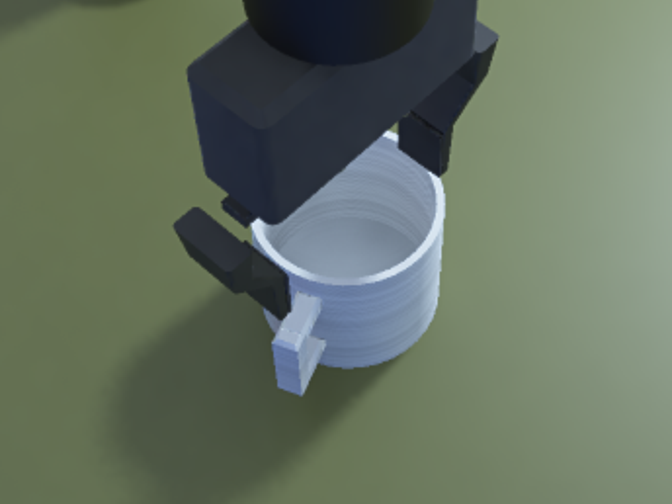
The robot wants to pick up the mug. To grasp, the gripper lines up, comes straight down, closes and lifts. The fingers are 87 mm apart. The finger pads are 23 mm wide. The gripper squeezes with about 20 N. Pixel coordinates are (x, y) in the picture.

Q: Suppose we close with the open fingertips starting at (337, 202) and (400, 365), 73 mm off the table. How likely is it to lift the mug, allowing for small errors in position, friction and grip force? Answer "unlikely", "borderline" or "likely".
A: borderline
